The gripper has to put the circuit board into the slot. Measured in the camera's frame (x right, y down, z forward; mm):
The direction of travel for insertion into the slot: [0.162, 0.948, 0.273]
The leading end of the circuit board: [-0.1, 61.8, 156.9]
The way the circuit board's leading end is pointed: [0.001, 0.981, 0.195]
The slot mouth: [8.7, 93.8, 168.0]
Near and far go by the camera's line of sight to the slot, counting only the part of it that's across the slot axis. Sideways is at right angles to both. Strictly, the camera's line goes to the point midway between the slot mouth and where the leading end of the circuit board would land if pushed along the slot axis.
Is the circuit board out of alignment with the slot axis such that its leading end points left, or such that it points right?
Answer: Left

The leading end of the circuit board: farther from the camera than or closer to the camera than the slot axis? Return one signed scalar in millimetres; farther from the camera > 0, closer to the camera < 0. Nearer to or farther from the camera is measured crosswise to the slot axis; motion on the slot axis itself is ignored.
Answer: -1.4

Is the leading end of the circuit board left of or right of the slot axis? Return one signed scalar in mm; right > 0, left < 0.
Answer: -3.4

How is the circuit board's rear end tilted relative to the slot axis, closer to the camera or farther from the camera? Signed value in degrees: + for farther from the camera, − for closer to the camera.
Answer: 4
